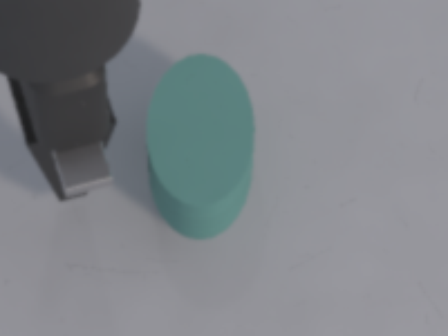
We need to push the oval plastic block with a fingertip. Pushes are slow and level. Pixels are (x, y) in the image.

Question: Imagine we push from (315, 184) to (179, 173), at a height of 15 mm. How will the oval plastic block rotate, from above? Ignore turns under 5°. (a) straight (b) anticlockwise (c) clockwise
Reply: c
